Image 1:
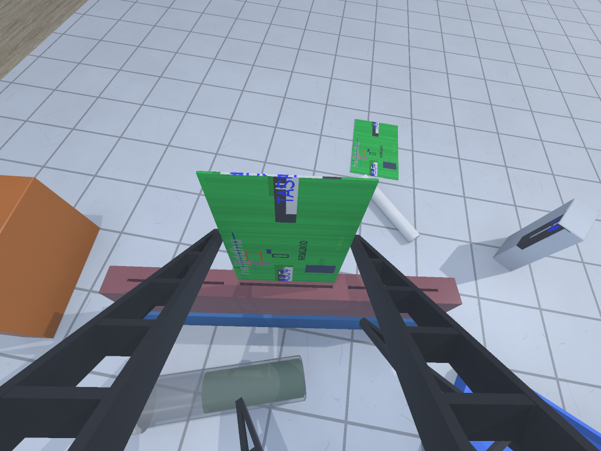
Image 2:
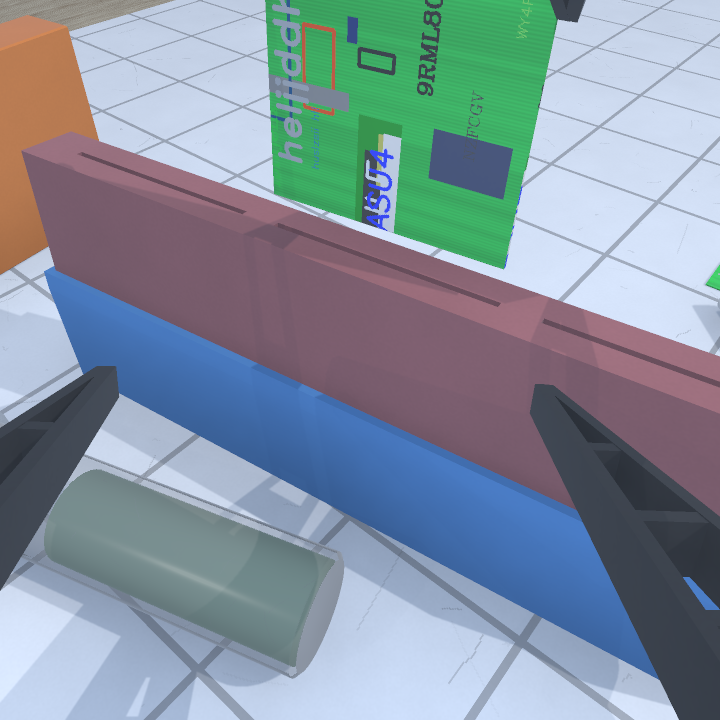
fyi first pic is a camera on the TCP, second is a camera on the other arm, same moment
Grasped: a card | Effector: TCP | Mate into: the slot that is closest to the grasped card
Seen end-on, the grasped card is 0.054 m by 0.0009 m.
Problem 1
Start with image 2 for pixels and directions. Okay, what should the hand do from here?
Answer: It's lined up and straight, so guide it straight in.
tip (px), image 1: (286,280)
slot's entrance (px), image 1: (286,285)
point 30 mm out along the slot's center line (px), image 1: (287,264)
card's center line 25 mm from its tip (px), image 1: (286,261)
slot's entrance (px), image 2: (379,261)
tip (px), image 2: (381,228)
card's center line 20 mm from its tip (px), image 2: (388,133)
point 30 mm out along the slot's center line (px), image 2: (391,122)
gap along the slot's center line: 8 mm
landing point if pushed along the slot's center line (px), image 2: (379,261)
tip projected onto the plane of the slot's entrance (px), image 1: (286,285)
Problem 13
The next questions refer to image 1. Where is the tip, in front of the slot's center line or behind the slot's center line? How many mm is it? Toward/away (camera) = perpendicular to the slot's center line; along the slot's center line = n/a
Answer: 0 mm
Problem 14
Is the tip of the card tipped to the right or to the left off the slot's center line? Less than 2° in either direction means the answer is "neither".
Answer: neither
